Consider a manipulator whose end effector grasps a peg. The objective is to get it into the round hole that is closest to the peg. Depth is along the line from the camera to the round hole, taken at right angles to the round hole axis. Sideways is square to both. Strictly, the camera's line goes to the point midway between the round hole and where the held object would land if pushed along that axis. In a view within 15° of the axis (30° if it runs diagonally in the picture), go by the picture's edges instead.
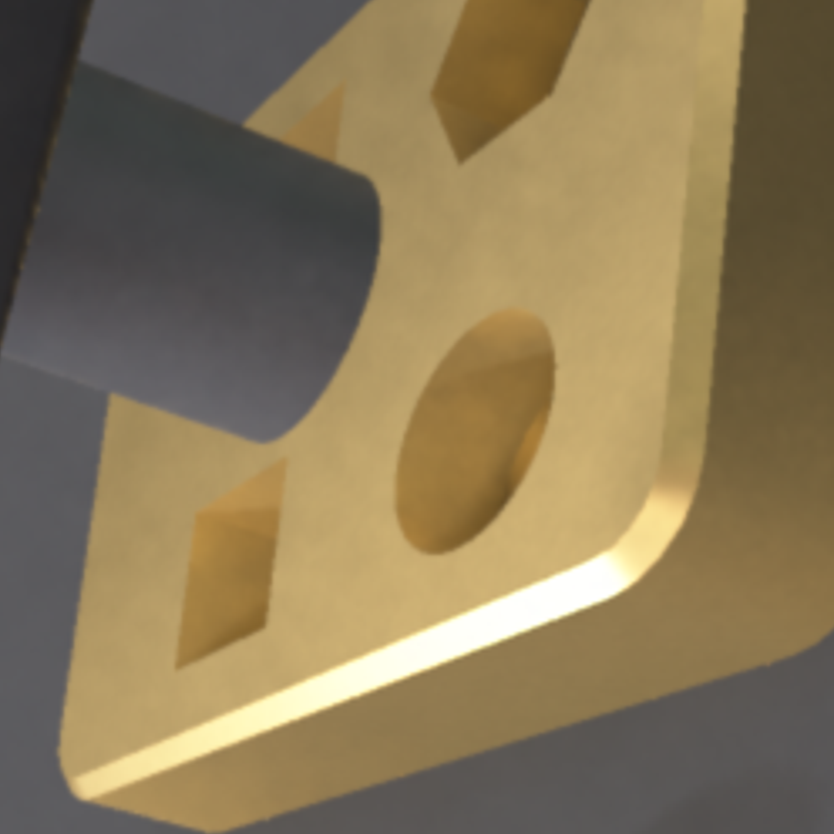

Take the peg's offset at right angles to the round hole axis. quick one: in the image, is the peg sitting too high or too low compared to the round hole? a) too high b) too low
a
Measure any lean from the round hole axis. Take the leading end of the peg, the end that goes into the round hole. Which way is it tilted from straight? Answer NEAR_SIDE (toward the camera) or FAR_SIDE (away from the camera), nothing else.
NEAR_SIDE
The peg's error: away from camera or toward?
Toward the camera.
